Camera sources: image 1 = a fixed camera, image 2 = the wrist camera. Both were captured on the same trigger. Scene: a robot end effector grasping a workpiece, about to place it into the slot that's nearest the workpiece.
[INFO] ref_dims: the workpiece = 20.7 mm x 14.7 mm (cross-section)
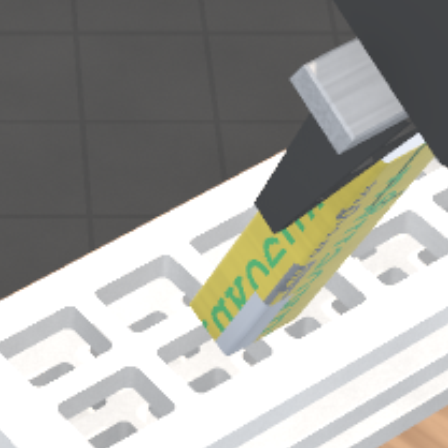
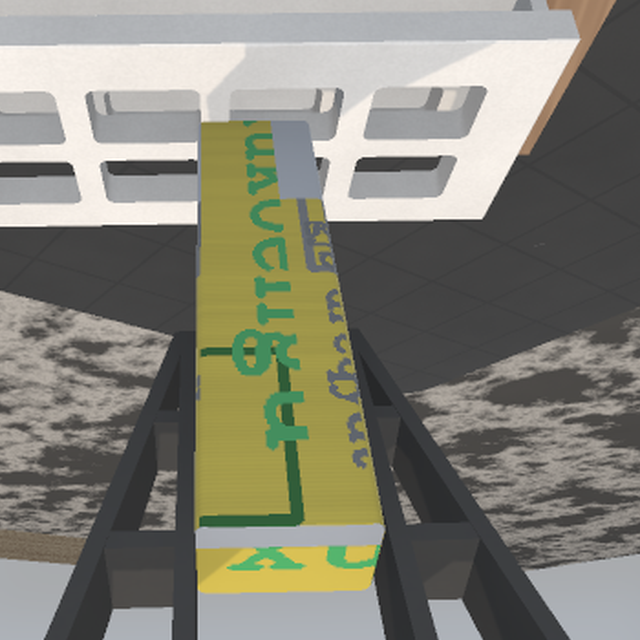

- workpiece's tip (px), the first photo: (243, 310)
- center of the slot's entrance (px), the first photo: (214, 351)
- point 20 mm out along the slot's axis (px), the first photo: (225, 289)
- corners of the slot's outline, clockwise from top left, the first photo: (152, 351), (229, 308), (276, 352), (199, 396)
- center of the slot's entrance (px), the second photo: (284, 116)
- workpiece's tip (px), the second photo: (252, 154)
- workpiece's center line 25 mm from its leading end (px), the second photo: (259, 236)
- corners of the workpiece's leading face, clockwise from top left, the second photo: (197, 121), (309, 120), (304, 186), (199, 187)
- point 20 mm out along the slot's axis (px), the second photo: (291, 201)
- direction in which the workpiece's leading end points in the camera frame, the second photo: [-0.02, -0.67, 0.74]
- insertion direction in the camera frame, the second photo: [-0.03, -0.89, 0.46]
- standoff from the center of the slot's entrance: 9 mm
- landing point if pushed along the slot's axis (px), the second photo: (250, 116)
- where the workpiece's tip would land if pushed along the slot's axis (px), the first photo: (238, 338)
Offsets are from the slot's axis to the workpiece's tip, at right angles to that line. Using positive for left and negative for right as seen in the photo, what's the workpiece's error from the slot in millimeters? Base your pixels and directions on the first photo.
-5 mm
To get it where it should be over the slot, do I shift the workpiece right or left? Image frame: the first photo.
left
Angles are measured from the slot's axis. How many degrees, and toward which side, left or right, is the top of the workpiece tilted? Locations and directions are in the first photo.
15 degrees, right
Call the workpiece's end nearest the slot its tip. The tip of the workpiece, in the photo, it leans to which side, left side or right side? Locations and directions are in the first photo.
left
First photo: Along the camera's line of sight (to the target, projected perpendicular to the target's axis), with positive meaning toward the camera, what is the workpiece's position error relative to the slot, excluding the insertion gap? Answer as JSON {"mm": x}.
{"mm": -5}
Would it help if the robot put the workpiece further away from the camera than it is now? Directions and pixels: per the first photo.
No
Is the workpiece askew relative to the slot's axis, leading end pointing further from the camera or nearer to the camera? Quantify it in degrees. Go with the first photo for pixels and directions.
further, 14 degrees
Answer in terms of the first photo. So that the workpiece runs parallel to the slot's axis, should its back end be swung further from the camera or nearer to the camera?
further
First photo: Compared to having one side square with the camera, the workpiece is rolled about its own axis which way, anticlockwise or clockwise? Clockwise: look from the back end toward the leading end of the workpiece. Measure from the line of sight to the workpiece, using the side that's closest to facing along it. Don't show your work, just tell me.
clockwise
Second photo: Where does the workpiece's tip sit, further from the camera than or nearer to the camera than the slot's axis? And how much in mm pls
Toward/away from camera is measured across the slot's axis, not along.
nearer, 1 mm
